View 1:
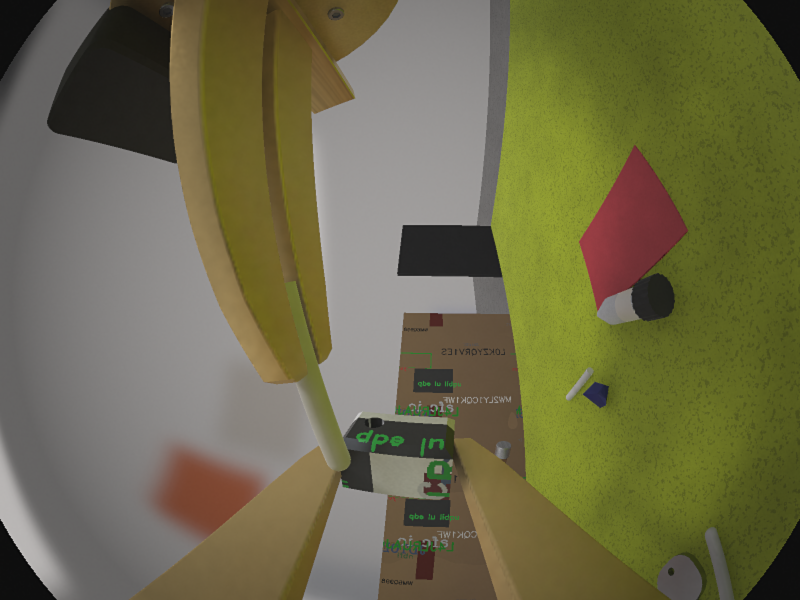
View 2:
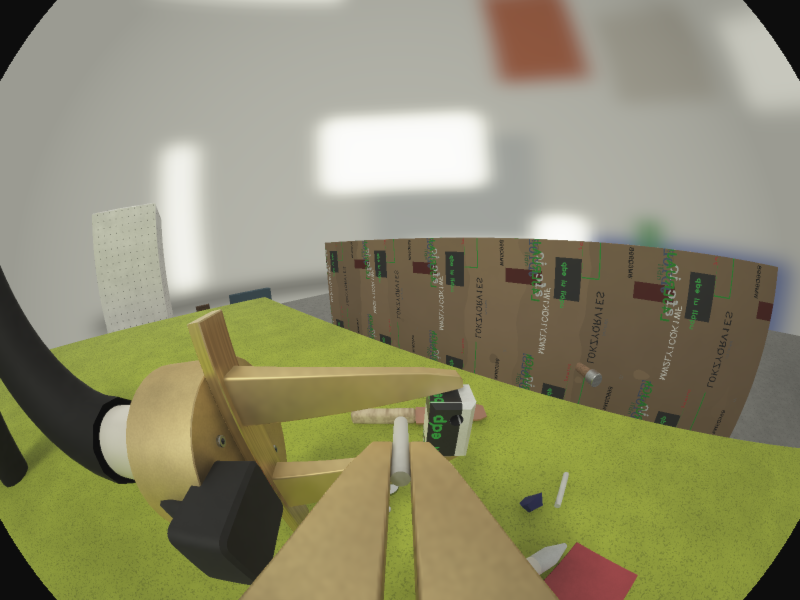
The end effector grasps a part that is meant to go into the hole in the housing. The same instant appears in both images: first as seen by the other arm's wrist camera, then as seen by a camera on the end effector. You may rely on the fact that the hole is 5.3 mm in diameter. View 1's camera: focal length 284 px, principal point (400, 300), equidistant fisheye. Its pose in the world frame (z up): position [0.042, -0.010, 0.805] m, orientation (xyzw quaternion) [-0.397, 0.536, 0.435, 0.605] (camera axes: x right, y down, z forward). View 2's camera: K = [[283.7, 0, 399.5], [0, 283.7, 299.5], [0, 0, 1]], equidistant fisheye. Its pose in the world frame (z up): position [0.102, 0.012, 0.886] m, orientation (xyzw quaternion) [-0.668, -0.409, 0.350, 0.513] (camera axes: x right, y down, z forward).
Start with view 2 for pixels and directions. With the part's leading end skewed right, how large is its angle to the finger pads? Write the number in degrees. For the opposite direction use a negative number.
0
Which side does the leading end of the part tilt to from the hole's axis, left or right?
left
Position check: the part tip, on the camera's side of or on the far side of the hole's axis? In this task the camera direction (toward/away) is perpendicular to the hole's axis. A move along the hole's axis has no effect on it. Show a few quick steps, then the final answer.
View 2: leading end at (400, 420), hole at (456, 420)
View 1: leading end at (342, 468), hole at (374, 422)
Let g be the gap along the axis, d the offset away from view 2's camera, and s the offset to the right in view 2
s ≈ -20.2 mm
In view 2 it looks -5.3 mm out along the axis: 0.61 g + 0.78 d + 0.12 s = -5.3
In view 1 it looks -9.3 mm out along the axis: 0.85 g - 0.07 d + 0.53 s = -9.3
Solving: g = 1.3 mm, d = -4.7 mm
Answer: camera's side
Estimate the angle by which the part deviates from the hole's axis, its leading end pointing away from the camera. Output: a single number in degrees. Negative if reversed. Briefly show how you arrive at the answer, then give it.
If it were straight, the part would be seen about 36° from end-on
It's seen about 24° from end-on
Its tail end leans 36 - 24 = 12° towards the camera, so its leading end points away from the camera
Answer: 12
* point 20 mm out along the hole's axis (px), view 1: (369, 350)
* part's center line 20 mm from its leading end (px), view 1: (308, 379)
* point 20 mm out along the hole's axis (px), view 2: (466, 456)
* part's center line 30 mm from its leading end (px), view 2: (400, 464)
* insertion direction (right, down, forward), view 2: [0.01, -0.20, 0.98]
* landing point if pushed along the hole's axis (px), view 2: (400, 418)
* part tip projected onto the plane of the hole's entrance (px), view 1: (342, 472)
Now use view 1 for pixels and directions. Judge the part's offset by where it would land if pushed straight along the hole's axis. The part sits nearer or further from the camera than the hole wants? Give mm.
Nearer, 19.0 mm.
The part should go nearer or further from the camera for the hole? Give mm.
Further, 19.0 mm.
